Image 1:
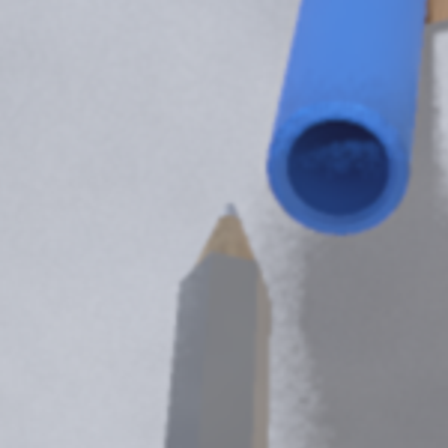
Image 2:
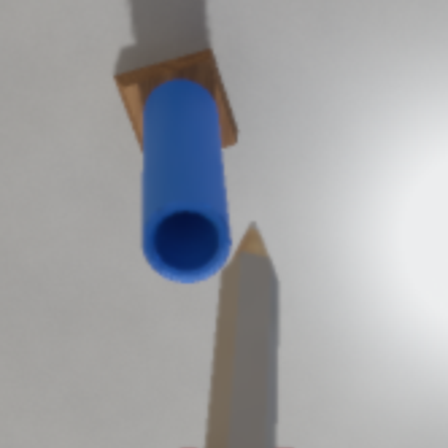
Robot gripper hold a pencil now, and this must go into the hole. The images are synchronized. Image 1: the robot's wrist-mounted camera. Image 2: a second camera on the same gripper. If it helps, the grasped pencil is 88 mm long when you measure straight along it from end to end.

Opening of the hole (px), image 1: [337, 171]
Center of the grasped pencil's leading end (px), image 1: [230, 206]
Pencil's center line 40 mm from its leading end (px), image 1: [219, 403]
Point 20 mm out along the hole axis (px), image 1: [323, 262]
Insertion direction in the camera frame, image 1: [0.08, -0.63, 0.77]
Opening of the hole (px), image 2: [186, 243]
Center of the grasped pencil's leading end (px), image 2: [253, 223]
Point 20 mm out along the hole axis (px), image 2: [189, 299]
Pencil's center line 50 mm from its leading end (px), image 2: [244, 385]
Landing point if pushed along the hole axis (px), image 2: [252, 219]
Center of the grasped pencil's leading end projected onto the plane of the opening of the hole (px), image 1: [231, 200]
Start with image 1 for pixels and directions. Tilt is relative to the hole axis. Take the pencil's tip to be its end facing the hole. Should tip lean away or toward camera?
toward
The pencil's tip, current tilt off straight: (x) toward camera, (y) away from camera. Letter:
y
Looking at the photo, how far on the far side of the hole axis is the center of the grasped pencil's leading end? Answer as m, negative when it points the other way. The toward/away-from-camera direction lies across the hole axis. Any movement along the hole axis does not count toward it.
+0.006
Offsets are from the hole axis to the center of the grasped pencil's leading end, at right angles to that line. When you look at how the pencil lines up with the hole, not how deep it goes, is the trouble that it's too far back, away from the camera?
Yes
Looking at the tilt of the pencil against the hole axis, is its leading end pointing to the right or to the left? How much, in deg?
Left, 5 deg
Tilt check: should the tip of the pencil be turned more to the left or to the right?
right
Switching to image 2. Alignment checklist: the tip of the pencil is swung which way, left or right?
right
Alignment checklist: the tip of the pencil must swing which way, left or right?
left
